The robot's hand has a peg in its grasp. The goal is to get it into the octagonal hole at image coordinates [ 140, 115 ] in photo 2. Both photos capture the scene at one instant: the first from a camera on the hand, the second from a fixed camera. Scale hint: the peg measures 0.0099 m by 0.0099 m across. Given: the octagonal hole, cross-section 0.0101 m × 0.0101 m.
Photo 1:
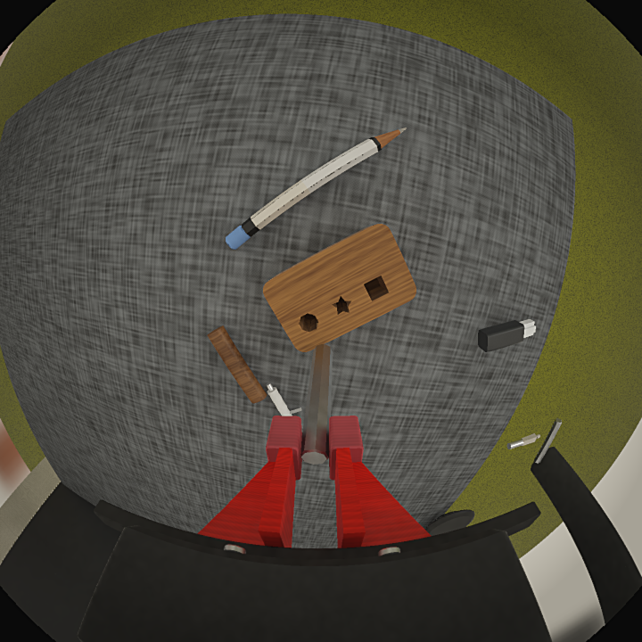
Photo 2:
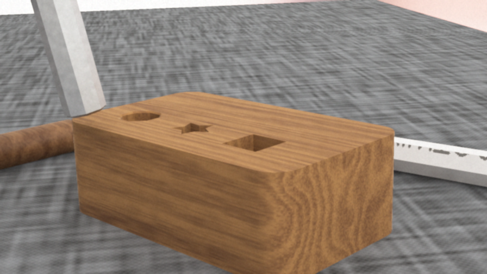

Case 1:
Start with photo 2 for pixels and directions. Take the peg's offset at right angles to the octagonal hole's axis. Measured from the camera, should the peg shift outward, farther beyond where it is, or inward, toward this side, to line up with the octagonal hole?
Outward
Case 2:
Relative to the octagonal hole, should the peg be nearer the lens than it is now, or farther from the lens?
Farther
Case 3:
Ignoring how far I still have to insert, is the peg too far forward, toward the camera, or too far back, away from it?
It's too far forward.
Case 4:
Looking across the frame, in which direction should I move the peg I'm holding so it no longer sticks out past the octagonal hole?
To the right.
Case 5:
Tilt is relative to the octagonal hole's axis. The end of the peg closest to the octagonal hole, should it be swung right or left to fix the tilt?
It should be swung left.
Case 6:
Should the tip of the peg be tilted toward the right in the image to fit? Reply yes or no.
no
